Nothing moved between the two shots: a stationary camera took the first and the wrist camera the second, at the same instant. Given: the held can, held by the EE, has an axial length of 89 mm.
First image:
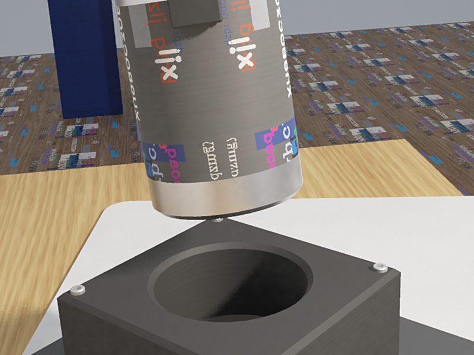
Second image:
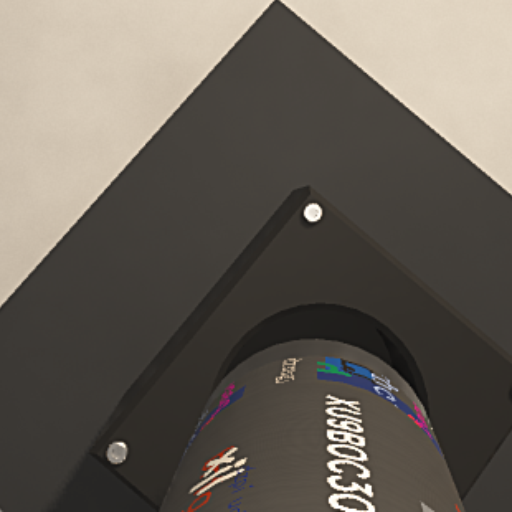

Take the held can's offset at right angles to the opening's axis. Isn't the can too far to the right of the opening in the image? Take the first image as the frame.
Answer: Yes
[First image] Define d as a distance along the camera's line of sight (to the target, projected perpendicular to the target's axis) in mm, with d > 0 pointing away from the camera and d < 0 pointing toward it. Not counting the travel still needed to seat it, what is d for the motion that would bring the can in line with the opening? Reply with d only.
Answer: -4.9
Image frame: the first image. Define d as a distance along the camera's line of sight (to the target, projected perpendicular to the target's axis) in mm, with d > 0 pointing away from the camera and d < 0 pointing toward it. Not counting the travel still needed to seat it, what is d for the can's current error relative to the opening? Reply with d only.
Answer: 4.9
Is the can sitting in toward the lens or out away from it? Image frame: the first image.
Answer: out
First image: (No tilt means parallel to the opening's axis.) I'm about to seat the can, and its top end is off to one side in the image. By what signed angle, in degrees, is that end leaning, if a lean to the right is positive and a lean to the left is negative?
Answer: -6°
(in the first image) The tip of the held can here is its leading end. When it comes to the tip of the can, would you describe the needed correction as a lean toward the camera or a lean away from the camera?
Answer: Away
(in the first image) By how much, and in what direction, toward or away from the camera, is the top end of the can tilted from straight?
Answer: 7° away from the camera
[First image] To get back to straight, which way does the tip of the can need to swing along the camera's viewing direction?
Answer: Away from the camera
